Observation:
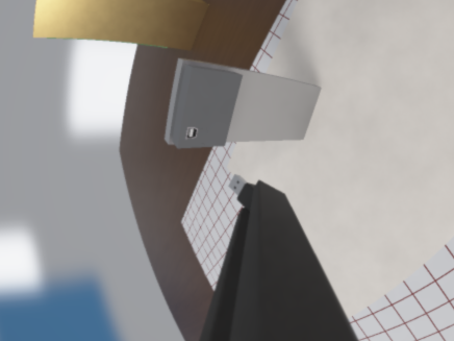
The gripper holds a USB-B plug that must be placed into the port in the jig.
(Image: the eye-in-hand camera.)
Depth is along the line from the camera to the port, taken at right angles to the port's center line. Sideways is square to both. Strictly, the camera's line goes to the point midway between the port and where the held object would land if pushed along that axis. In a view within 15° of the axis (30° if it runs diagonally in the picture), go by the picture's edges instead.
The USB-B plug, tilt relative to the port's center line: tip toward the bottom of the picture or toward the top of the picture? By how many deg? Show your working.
Tip at [235, 180]
10 mm back along its center line: [245, 190]
If it were straight, that would be at [245, 190]
The difference has a component of 0.1 px toward the top of the picture
At about 1.82 px/mm, that's 0.1 / 1.82 = 0.1 mm
Its tail end leans asin(0.1 / 10) = 1° that way, so its tip points toward the bottom of the picture
Final answer: down, 1°

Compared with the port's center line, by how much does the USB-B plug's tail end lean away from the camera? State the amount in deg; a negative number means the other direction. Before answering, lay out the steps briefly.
If it were straight, the USB-B plug would be seen about 50° from end-on
It's seen about 47° from end-on
Its tail end leans 50 - 47 = 3° nearer to the camera, so its tip points further from the camera
Final answer: -3

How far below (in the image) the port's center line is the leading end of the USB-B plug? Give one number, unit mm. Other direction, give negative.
1.6
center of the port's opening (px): [191, 133]
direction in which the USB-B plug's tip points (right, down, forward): [-0.59, -0.43, 0.68]
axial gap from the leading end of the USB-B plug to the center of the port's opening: 67.7 mm
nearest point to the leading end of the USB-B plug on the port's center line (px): [239, 180]
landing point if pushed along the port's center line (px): [189, 133]
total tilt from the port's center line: 3°
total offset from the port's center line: 2.4 mm
